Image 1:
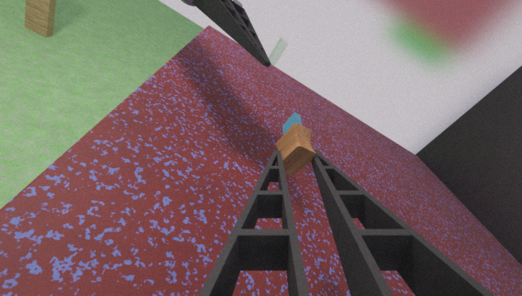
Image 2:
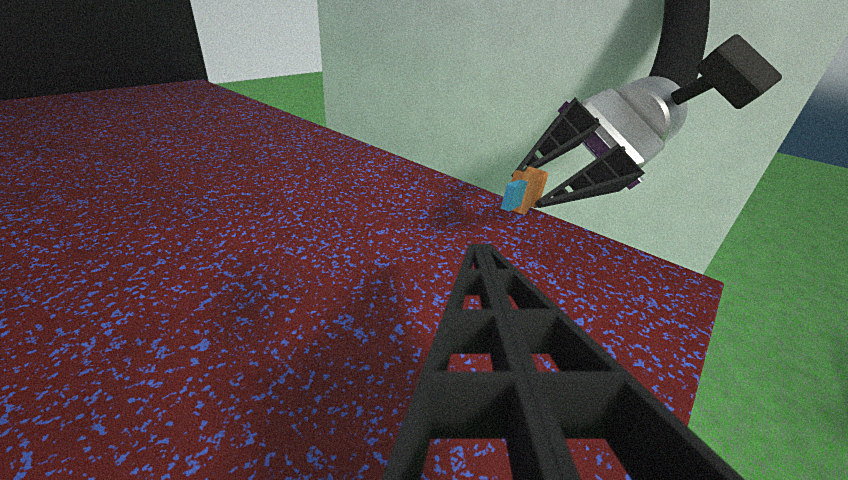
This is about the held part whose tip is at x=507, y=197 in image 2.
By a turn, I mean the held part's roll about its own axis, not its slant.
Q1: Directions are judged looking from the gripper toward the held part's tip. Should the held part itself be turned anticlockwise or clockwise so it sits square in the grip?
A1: anticlockwise
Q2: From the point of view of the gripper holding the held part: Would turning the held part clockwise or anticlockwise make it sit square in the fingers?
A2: anticlockwise
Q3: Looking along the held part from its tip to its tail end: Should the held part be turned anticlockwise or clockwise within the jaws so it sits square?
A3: clockwise
